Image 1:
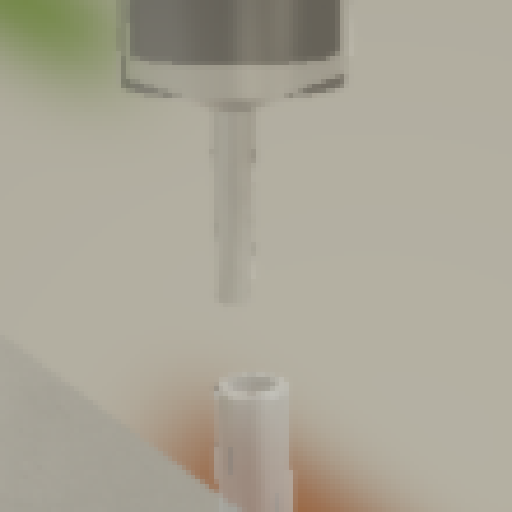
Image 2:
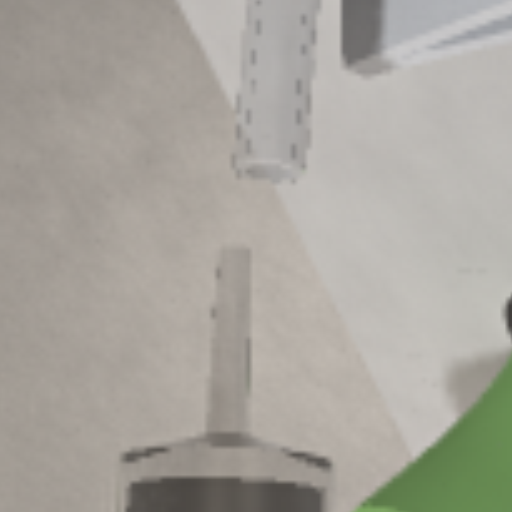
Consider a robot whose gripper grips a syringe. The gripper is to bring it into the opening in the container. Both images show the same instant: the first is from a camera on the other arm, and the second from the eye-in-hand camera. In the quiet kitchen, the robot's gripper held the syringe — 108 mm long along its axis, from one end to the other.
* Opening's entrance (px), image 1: [252, 383]
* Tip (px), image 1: [234, 299]
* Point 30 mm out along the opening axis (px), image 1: [250, 102]
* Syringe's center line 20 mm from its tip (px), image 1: [234, 121]
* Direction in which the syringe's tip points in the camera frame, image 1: [-0.03, 0.86, 0.50]
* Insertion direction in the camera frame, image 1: [-0.02, 0.89, 0.46]
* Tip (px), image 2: [235, 249]
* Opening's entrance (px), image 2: [269, 173]
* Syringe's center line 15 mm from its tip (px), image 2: [229, 378]
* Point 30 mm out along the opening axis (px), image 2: [250, 442]
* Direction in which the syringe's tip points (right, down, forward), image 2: [0.02, -1.00, 0.05]
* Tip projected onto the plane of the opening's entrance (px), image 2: [239, 189]
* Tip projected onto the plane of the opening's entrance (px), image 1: [235, 361]
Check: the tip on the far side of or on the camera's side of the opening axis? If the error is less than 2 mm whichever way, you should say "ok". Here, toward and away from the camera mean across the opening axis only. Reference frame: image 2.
Far side
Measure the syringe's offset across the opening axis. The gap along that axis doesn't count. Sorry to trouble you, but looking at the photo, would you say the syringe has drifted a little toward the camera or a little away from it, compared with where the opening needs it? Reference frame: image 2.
away
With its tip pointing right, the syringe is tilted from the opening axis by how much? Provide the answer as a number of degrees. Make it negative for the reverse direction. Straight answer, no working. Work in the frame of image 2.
-2
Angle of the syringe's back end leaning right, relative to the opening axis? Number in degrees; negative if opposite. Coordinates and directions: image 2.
2
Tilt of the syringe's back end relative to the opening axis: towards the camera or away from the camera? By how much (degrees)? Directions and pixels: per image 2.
3 degrees towards
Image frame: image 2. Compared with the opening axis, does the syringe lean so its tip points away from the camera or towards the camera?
Away
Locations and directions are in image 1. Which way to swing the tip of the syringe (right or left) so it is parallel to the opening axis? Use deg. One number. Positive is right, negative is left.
0
